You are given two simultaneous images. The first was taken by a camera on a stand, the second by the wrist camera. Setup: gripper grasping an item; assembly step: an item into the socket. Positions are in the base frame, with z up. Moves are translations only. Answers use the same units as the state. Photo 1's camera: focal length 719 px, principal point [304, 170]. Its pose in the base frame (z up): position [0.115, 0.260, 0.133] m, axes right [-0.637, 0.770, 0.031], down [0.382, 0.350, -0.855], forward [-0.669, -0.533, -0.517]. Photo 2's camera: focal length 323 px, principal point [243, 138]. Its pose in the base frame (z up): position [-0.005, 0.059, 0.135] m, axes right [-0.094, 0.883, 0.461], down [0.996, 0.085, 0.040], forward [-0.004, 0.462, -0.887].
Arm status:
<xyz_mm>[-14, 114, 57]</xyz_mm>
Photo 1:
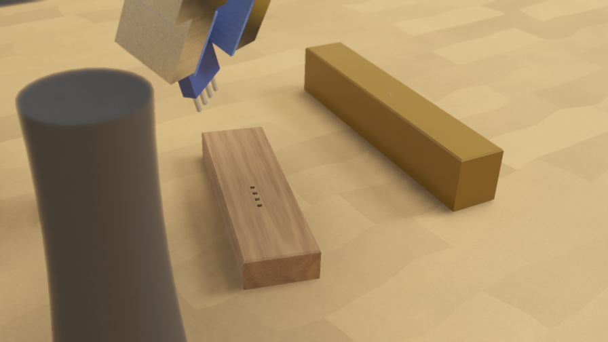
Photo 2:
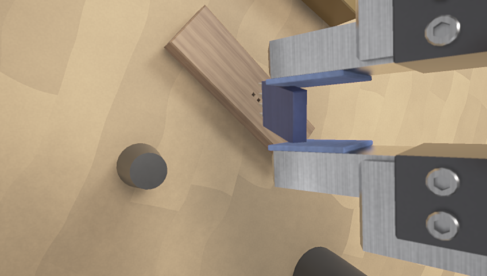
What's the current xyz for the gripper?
[-14, 114, 57]
